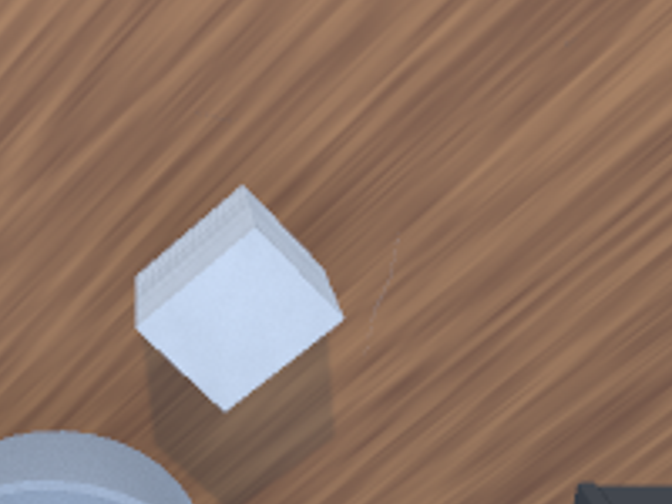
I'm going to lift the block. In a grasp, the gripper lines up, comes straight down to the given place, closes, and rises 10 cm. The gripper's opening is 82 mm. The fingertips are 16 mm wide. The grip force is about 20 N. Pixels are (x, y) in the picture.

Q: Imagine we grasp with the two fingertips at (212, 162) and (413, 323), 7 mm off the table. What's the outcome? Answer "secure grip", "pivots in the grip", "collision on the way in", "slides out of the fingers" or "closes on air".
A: slides out of the fingers
